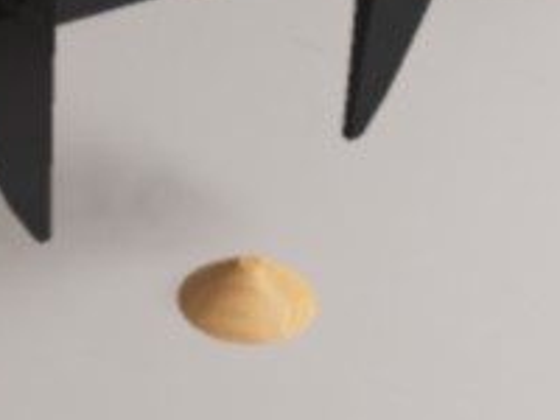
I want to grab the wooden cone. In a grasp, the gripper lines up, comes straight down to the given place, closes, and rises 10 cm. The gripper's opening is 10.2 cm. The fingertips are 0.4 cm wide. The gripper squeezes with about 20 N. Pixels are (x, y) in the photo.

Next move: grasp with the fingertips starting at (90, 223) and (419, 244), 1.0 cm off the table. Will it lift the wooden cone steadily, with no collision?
No.
